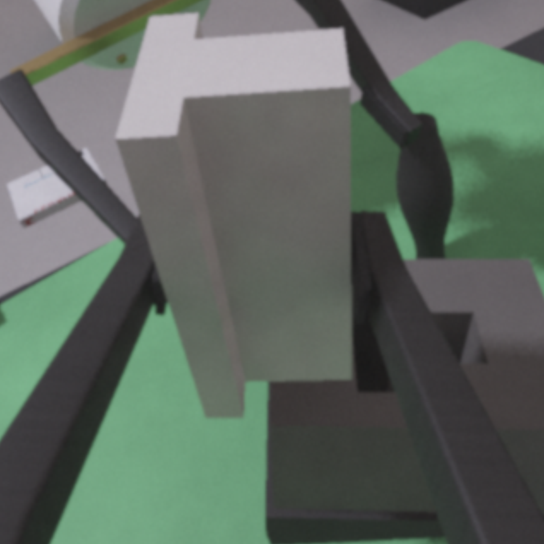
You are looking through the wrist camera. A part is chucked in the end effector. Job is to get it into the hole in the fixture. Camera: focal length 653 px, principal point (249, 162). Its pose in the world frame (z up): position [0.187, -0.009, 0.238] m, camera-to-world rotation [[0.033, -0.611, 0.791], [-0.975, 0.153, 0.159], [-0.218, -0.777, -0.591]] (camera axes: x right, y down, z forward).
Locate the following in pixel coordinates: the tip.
(279, 350)
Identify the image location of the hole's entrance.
(415, 336)
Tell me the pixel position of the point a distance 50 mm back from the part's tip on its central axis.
(262, 229)
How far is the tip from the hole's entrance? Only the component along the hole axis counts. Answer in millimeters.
14.5 mm
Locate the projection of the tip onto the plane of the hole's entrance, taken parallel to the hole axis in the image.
(280, 381)
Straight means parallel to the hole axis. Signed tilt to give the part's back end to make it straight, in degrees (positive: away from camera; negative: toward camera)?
+5°
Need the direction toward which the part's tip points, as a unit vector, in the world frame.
[0.09, 0.11, -0.99]
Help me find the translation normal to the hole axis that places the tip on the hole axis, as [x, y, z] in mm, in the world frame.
[15.9, -40.7, -7.4]
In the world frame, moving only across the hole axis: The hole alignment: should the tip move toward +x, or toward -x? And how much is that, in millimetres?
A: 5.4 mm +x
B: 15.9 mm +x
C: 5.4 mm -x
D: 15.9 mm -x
B
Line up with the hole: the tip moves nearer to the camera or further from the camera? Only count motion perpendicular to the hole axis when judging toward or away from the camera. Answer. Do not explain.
Further
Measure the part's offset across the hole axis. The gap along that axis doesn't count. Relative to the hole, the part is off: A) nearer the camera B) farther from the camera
A
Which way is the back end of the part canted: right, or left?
It's canted left.
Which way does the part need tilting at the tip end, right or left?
Left
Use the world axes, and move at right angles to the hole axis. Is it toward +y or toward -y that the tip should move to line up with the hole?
-y
